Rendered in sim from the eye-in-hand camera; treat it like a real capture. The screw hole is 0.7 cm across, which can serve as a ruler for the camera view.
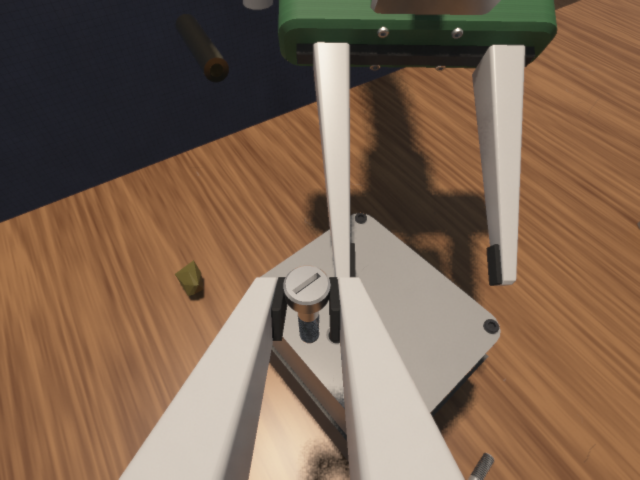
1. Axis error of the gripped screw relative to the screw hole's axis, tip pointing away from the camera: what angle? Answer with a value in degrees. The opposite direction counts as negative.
-2

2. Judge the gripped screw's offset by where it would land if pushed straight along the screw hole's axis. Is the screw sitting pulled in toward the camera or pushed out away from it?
Pulled in toward the camera, 21.4 mm.

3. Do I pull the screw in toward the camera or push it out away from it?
Push it out away from the camera, 21.4 mm.

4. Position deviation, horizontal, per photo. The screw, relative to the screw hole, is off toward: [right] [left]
Left

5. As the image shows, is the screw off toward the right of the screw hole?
No

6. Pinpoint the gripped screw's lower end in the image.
[309, 334]

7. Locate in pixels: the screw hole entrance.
[336, 334]

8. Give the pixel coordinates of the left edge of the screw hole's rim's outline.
[328, 334]

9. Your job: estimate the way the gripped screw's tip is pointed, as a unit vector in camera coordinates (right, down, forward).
[0.00, 0.63, 0.78]

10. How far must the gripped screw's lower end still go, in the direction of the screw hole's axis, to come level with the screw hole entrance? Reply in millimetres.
48.8 mm

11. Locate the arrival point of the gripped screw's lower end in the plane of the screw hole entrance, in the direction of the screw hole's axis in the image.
[311, 385]

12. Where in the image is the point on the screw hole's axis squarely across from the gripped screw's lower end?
[341, 274]
